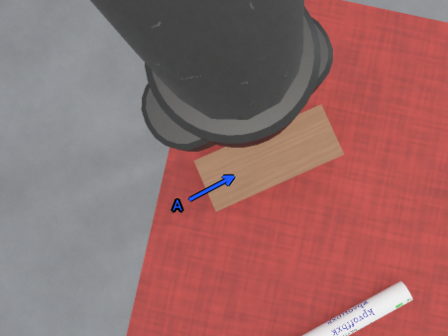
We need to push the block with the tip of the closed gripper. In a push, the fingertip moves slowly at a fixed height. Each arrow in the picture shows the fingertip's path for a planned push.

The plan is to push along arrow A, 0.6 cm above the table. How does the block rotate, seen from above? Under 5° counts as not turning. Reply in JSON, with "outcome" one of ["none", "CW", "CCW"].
{"outcome": "none"}
